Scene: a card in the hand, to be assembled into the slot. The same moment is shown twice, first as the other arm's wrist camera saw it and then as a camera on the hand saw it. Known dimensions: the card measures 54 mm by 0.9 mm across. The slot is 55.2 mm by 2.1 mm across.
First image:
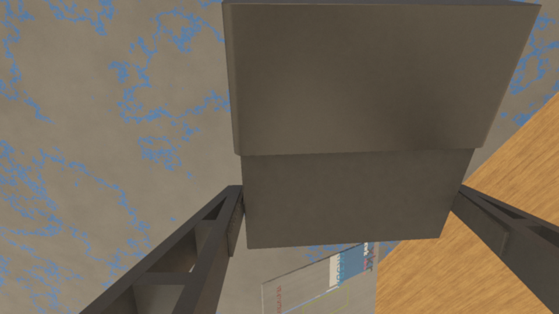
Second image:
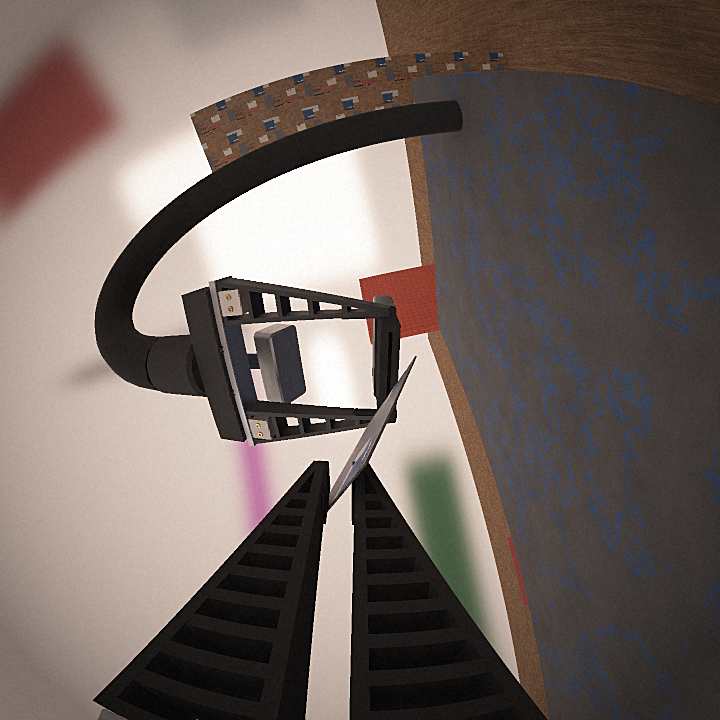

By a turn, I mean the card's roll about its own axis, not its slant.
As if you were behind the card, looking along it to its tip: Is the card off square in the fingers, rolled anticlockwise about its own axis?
no
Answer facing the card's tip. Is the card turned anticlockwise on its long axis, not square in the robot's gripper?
yes
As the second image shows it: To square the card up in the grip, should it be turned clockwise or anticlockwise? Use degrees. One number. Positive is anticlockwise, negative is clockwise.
28
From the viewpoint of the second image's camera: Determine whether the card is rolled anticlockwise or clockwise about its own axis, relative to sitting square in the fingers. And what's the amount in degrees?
clockwise, 28 degrees
